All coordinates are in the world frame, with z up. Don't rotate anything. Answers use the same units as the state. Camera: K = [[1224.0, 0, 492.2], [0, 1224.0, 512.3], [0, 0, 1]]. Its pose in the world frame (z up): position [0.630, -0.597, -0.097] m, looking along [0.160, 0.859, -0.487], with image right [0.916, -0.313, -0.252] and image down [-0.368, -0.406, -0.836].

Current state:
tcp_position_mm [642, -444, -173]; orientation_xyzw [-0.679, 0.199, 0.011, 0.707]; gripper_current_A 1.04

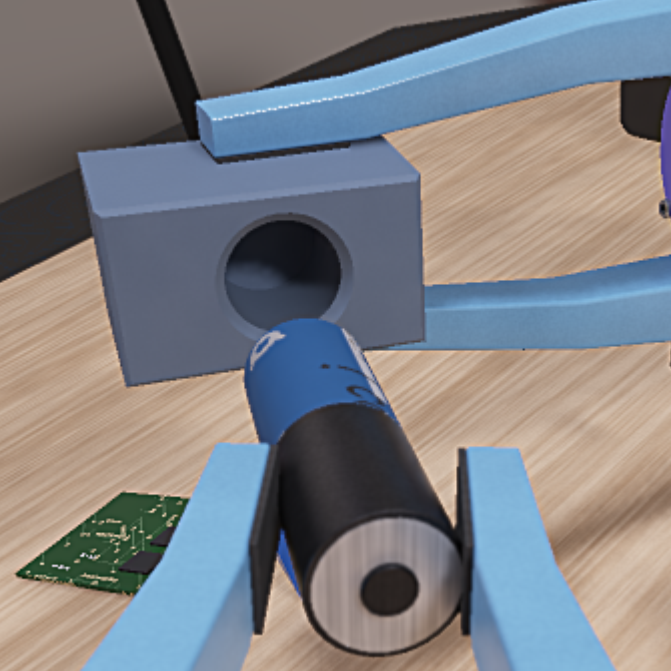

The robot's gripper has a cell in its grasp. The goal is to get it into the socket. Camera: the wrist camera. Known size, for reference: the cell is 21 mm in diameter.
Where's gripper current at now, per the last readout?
1.04 A
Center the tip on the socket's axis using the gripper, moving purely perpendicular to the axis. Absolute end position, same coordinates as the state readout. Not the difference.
[646, -445, -167]
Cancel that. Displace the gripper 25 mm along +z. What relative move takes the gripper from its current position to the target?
[0, 0, 25]
